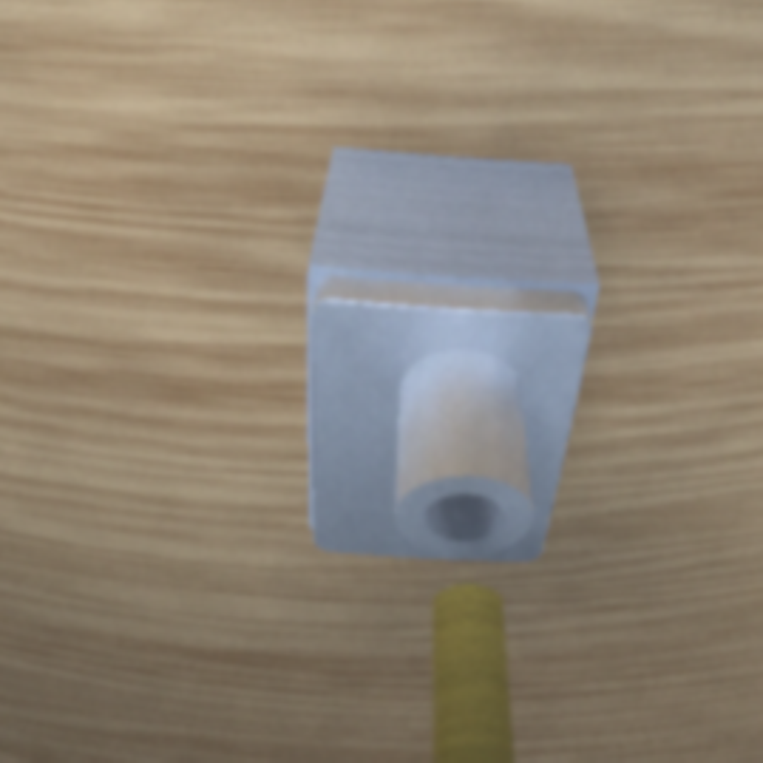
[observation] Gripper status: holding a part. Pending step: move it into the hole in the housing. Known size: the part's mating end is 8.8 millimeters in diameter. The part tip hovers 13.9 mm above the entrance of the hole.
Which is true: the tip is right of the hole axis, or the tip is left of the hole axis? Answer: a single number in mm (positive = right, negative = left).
0.1
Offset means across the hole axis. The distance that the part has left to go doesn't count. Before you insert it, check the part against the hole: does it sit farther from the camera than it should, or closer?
Closer
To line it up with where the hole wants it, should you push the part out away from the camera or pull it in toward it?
Push out
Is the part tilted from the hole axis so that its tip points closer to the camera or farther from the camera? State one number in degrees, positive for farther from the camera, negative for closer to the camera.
0
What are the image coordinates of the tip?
(467, 593)
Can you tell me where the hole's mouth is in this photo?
(464, 518)
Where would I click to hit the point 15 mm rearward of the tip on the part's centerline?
(471, 691)
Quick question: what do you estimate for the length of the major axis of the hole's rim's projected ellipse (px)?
81
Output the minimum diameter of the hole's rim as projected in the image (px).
47
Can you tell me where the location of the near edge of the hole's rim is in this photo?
(463, 493)
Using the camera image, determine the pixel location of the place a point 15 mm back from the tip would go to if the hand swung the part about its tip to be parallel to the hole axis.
(471, 691)
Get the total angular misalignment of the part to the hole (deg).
0
